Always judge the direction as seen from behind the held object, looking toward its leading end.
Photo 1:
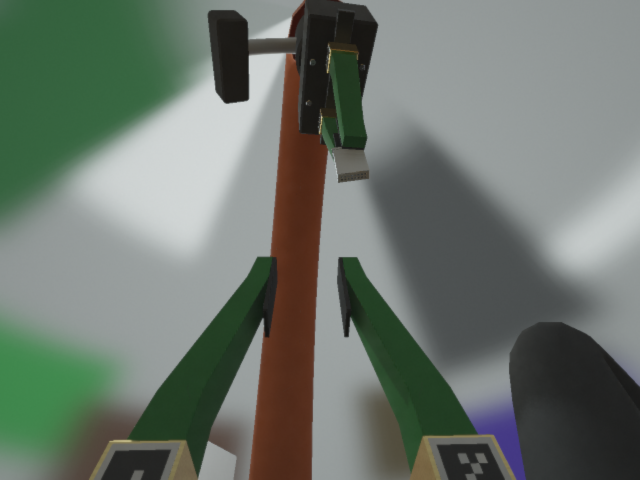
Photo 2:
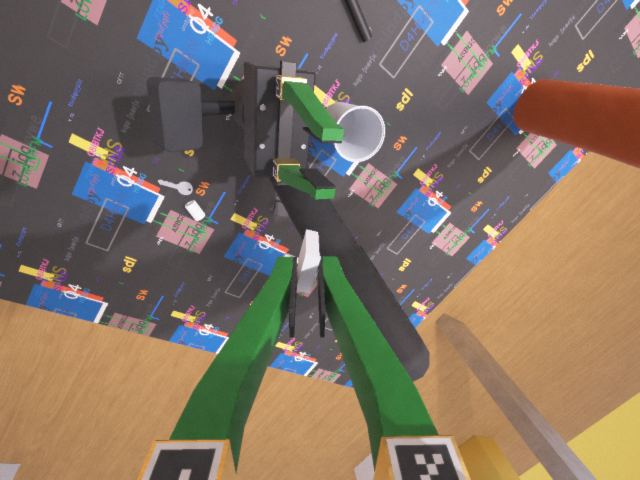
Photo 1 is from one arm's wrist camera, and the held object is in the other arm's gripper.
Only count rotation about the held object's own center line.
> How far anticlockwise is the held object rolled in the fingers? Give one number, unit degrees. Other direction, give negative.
-13.4
